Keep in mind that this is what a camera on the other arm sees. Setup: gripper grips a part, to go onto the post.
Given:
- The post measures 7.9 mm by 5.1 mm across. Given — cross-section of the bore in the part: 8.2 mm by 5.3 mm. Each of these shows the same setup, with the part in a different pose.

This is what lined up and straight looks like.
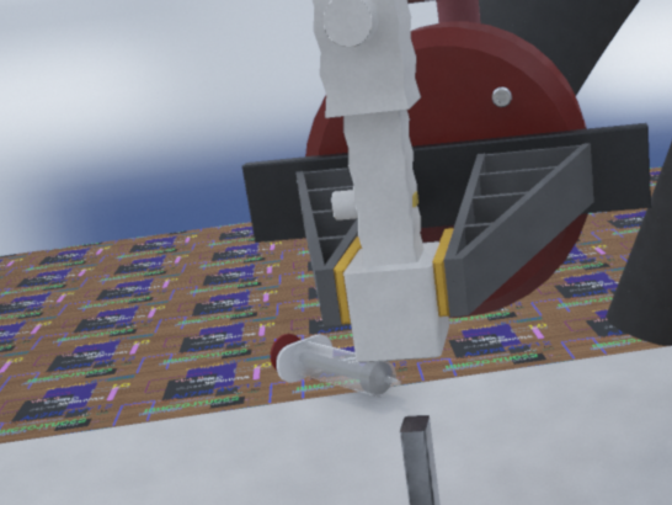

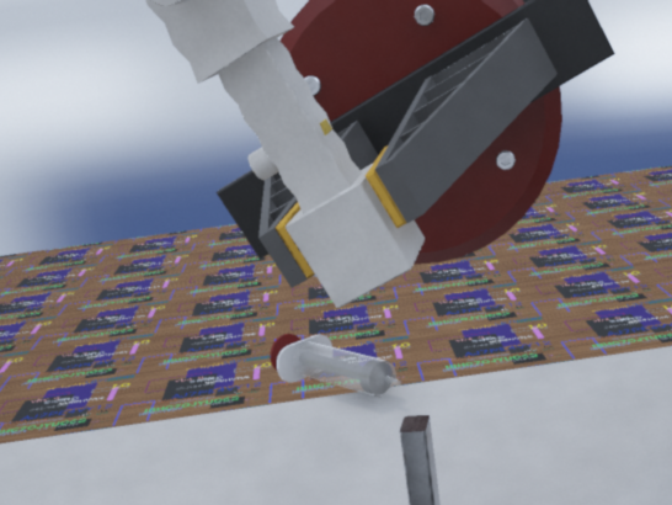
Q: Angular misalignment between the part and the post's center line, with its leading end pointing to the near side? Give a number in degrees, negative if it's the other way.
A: 2.3

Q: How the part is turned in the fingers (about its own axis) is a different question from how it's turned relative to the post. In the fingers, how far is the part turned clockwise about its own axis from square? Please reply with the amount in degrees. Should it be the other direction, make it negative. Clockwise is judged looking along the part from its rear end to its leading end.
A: 2.4

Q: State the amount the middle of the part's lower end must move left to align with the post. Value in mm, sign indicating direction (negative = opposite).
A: -2.3
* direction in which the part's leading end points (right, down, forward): [0.51, 0.81, 0.28]

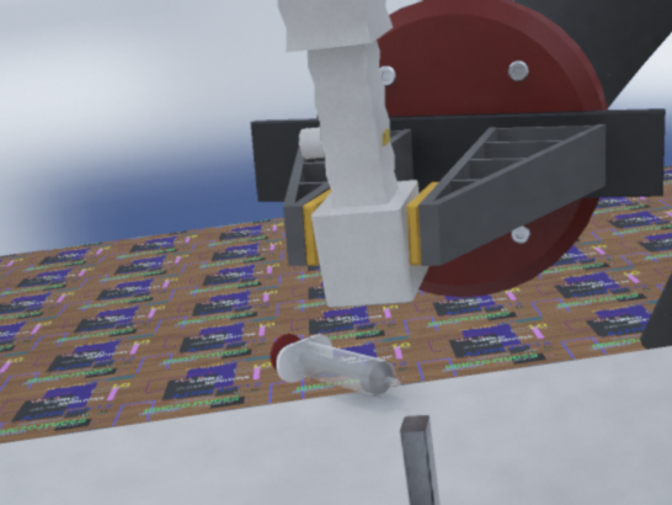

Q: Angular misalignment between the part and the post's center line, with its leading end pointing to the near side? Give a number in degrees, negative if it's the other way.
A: -4.5

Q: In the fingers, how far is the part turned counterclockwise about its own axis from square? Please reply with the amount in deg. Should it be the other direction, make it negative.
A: 0.4

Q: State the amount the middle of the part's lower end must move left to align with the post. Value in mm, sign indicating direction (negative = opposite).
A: -3.2
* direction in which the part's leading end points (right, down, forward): [0.13, 0.90, 0.41]

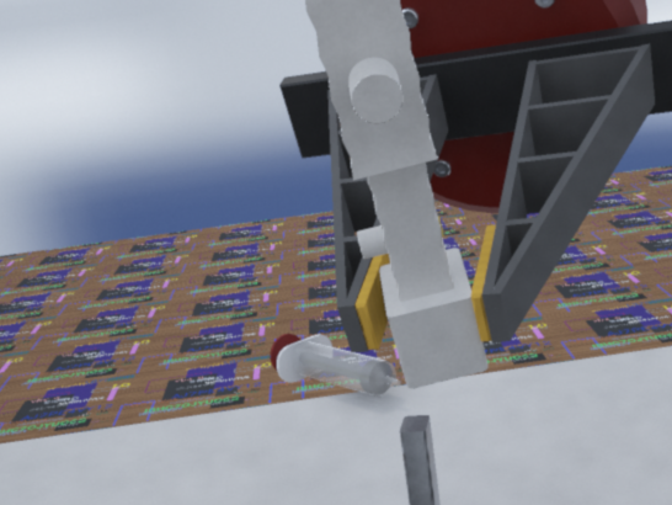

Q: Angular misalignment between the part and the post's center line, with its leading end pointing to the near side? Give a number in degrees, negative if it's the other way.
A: -16.1

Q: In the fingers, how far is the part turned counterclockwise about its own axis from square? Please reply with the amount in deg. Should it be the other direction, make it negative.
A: 16.5

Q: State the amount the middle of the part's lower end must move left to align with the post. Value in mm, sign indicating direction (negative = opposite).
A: 6.8
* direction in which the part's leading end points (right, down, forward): [0.21, 0.78, 0.58]

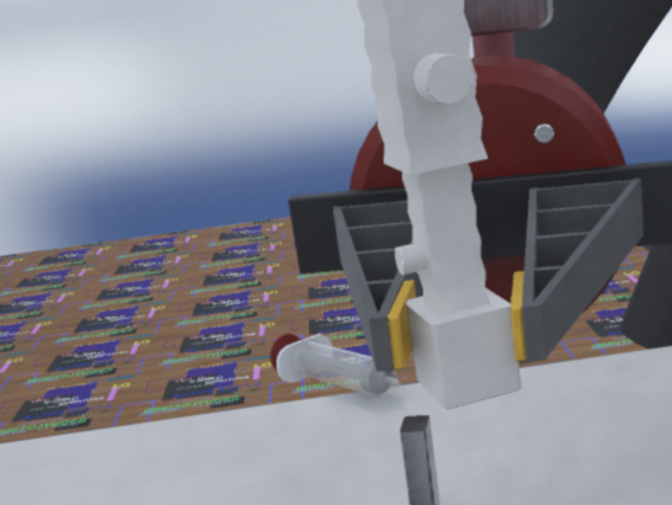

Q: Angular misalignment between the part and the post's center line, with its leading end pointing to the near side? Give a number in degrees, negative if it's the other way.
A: -0.8

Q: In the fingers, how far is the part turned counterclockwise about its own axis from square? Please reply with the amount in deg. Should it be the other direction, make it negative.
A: 23.9

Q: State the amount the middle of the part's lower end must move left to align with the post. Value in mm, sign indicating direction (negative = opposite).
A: 11.0
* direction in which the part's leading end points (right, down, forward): [0.16, 0.92, 0.35]

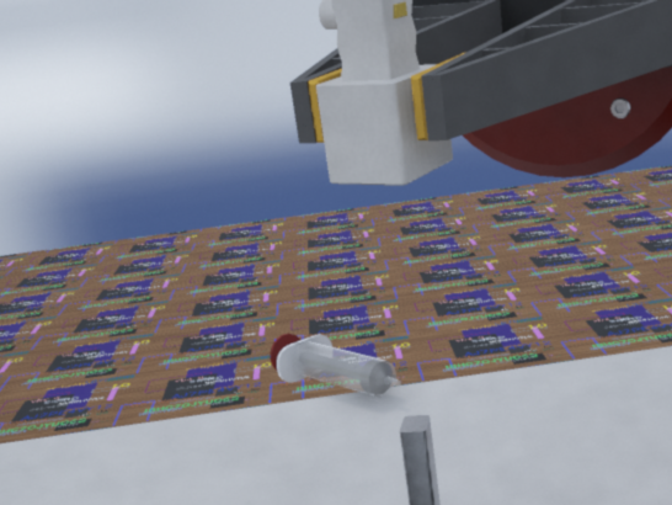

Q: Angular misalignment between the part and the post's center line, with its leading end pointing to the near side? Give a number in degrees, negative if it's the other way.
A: -3.6

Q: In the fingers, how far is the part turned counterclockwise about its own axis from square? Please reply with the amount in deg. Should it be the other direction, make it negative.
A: -5.6

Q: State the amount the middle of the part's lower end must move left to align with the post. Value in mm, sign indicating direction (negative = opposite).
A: 1.7
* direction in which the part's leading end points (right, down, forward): [0.11, 0.91, 0.40]

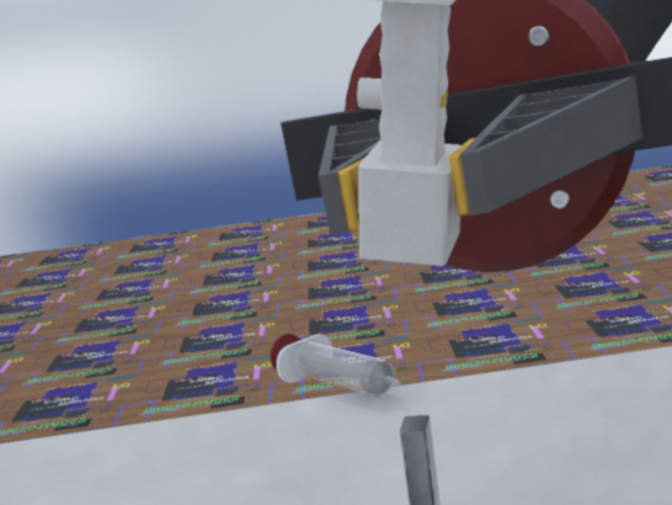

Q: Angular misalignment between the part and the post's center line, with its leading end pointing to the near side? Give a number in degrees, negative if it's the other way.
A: -7.8

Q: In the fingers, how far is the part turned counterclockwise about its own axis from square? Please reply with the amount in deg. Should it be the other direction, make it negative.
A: -0.7

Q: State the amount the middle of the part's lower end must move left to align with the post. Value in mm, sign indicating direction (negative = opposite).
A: 3.3
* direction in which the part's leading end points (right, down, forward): [-0.03, 0.89, 0.46]

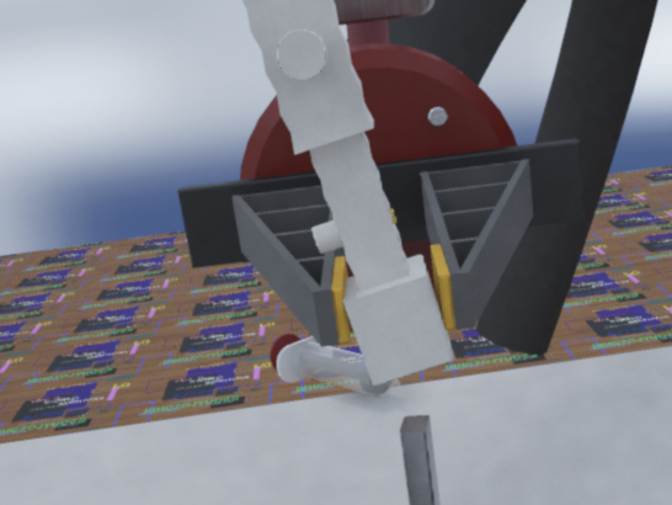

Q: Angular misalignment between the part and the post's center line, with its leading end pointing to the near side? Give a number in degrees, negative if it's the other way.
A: 1.5

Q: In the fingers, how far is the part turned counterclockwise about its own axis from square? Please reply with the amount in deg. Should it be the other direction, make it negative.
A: -0.2

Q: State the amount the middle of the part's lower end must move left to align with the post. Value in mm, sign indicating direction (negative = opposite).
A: 1.0
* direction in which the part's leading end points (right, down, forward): [0.31, 0.90, 0.31]
